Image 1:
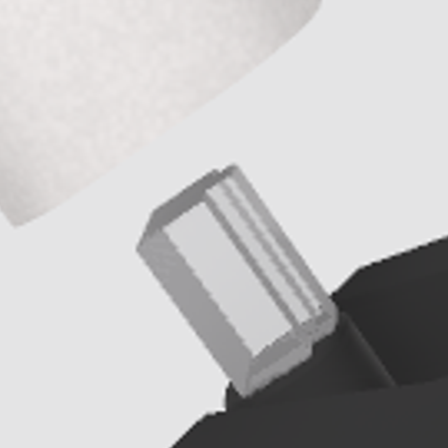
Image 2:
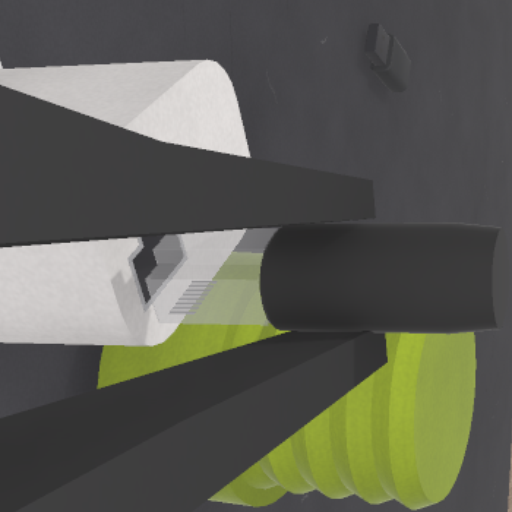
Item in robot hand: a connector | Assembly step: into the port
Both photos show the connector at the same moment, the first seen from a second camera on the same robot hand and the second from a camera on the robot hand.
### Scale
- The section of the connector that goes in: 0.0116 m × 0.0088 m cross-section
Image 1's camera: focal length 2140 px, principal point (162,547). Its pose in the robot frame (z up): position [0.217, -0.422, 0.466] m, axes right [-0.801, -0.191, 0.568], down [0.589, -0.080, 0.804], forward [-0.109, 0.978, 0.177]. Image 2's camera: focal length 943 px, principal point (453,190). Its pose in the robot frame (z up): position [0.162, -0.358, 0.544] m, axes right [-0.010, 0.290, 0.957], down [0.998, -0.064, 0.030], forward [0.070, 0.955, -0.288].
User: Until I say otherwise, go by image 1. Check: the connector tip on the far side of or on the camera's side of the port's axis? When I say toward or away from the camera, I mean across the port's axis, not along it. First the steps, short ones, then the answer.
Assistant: Image 1: tip at (176,206), port at (124,141)
Image 2: tip at (171,275), port at (159,258)
Let g be the gap along the axis, d the offset away from image 1's camera, and s the offset to the right in image 1
s ≈ 0.3 mm
In image 1 it looks 6.5 mm out along the axis: 0.99 g - 0.1 d = 6.5
In image 2 it looks 1.5 mm out along the axis: 0.87 g + 0.46 d - 0.16 s = 1.5
Solving: g = 5.8 mm, d = -7.6 mm
So: camera's side

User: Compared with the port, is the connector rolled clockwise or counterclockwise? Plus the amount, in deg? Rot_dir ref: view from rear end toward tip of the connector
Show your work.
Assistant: Across its tip, its midline runs from (131,236) to (221,175)
Matched to the port, that would run from (131,236) to (221,175)
So it's rolled about 0°
So: 0°

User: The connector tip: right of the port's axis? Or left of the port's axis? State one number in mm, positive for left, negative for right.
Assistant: -0.3
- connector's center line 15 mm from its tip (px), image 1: (282,356)
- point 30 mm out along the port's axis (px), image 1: (328,427)
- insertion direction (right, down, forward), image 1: [-0.58, -0.77, -0.26]
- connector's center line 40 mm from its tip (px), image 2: (476,277)
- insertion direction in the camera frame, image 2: [-0.98, 0.01, 0.21]
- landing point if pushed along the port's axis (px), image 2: (130,275)
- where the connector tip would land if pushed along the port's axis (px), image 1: (133,146)

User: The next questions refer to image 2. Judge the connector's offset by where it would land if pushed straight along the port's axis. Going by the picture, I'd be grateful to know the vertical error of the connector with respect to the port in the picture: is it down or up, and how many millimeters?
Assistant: Down, 2.2 mm

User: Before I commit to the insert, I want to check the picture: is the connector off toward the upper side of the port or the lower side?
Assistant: It's off toward the lower side in the picture.
